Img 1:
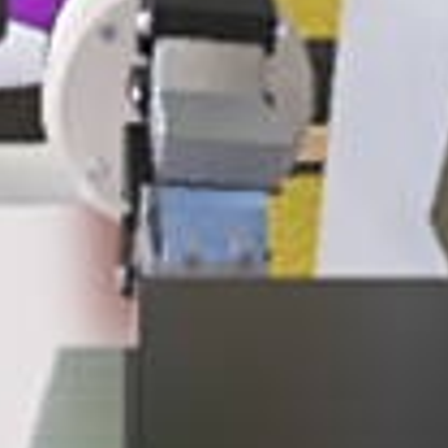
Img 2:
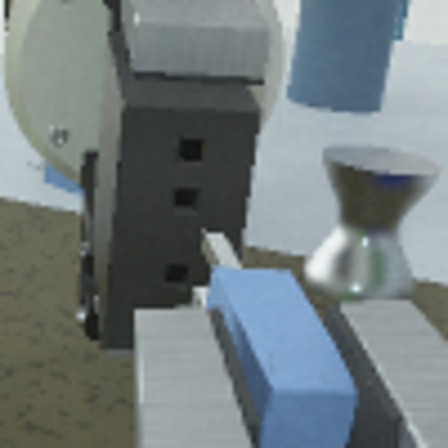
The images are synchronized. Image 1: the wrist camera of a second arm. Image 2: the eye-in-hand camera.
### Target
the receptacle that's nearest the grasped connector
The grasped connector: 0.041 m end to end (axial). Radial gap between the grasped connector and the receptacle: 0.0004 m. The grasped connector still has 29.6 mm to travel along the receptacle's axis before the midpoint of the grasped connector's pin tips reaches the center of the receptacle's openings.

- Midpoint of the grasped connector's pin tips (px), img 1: [218, 262]
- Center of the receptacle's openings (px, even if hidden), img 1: [224, 357]
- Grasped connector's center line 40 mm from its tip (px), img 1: [209, 202]
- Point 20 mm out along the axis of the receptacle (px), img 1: [211, 292]
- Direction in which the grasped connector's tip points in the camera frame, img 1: [-0.04, 0.30, -0.95]
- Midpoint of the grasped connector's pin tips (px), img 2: [206, 268]
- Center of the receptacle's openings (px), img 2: [188, 176]
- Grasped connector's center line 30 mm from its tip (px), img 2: [269, 399]
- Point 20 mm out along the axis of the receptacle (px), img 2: [205, 226]
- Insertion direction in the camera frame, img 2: [0.00, -0.42, 0.91]
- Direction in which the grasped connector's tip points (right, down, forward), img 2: [-0.09, -0.47, 0.88]
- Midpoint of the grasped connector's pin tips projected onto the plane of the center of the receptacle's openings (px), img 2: [182, 186]
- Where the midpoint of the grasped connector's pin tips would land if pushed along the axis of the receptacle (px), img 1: [239, 351]

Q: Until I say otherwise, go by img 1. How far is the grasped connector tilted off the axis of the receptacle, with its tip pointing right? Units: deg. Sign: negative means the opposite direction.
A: -1.2

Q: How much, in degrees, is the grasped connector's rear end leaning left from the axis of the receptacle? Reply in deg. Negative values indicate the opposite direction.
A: -1.2

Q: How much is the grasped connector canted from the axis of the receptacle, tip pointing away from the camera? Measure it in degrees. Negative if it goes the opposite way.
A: -6.2

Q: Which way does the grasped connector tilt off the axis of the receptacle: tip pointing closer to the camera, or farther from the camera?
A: Closer

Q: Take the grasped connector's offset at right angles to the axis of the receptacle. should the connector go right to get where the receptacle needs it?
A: no

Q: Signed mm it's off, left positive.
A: -2 mm

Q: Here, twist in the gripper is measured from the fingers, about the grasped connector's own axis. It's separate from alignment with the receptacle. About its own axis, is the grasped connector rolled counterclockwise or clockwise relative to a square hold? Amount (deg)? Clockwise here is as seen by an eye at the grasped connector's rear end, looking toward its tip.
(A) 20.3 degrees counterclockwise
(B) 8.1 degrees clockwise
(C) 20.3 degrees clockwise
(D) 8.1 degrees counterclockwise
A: B

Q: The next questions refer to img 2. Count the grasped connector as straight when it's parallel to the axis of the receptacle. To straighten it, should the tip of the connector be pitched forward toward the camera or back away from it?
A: The tip should be pitched back away from the camera.

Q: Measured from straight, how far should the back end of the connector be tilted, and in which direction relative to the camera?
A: 4.6°, toward the camera
